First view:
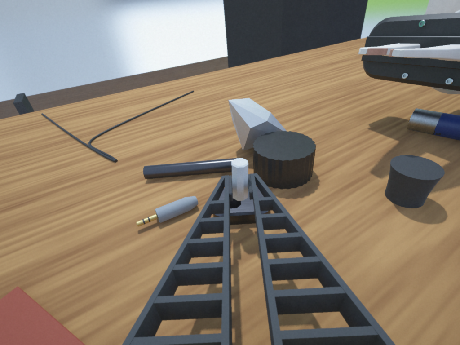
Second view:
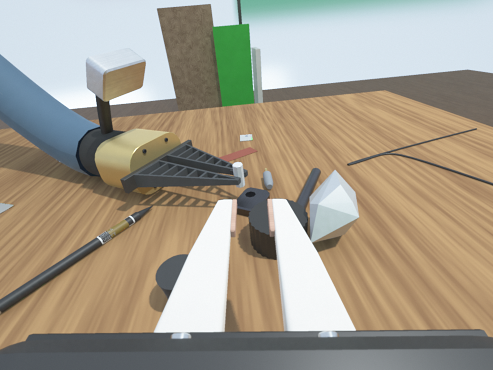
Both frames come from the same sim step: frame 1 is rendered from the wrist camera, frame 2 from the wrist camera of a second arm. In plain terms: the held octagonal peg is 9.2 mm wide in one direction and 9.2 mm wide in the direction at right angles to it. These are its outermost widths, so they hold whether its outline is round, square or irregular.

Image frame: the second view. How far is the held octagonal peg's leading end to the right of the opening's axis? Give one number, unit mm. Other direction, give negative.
-9
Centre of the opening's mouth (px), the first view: (233, 203)
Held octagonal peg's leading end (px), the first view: (240, 196)
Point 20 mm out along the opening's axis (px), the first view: (230, 178)
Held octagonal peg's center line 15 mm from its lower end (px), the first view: (239, 176)
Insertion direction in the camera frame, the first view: [0.08, 0.82, 0.56]
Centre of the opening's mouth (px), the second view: (250, 194)
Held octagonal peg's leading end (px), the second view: (240, 185)
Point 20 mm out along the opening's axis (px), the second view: (248, 177)
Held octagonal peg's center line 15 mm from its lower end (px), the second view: (238, 173)
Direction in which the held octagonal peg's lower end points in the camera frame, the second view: [0.10, 0.83, 0.55]
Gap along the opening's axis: 12 mm
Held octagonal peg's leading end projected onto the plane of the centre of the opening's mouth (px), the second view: (241, 195)
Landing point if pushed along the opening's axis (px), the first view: (241, 210)
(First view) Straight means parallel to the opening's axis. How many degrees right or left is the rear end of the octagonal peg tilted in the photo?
3° right.
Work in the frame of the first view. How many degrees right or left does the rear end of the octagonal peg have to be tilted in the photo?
3° left.
